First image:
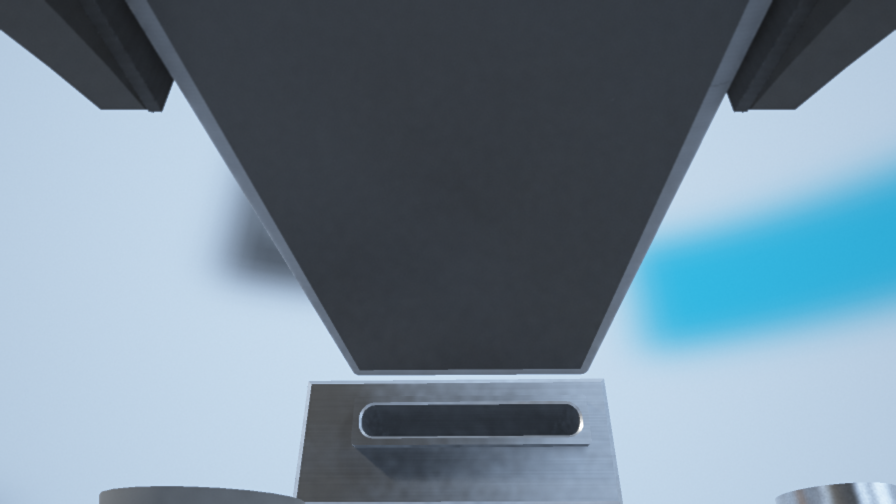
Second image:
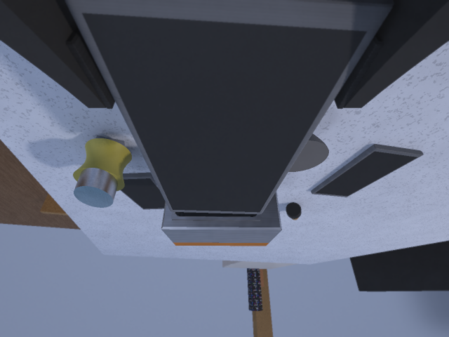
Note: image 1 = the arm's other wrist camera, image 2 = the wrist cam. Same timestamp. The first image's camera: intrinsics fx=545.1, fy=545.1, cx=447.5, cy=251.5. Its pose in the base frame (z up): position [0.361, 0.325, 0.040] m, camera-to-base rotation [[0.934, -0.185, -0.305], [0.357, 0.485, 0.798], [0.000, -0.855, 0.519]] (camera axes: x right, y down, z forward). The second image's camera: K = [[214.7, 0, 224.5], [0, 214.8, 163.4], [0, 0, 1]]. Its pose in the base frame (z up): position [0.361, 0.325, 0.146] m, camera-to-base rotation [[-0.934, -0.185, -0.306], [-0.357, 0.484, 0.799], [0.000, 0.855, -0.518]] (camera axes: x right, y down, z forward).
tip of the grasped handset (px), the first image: [469, 363]
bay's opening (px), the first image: [470, 419]
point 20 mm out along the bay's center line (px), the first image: [470, 401]
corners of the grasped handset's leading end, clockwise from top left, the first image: [354, 352], [585, 350], [588, 374], [352, 376]
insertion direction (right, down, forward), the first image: [0.03, 0.52, 0.85]
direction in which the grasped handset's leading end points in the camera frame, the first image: [0.05, 0.52, 0.85]
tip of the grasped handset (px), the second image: [216, 208]
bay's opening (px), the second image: [216, 210]
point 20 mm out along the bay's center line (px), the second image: [216, 201]
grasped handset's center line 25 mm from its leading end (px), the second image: [217, 195]
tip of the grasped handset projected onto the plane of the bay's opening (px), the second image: [216, 220]
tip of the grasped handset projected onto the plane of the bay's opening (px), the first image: [468, 393]
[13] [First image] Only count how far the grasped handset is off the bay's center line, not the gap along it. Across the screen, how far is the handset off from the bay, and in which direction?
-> 0.8 mm to the left
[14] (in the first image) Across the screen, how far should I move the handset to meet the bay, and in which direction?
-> 0.8 mm to the right
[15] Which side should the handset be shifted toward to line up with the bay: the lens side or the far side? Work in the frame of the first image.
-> the lens side
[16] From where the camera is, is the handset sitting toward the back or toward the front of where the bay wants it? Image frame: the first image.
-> back
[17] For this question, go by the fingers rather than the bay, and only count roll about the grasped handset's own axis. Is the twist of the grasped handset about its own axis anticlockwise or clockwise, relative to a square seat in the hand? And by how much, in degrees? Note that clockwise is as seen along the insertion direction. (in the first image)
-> 1° clockwise
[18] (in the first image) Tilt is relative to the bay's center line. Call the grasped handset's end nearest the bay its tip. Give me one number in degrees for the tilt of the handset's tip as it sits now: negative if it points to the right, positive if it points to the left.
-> -2°
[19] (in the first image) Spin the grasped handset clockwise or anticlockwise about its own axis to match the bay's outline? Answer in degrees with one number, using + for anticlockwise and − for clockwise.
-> +1
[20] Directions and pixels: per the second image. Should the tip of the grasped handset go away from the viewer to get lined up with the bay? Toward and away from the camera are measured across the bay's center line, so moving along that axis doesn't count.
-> yes
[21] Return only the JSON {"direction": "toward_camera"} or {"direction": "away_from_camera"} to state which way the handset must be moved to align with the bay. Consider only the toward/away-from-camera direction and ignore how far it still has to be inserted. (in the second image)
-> {"direction": "away_from_camera"}
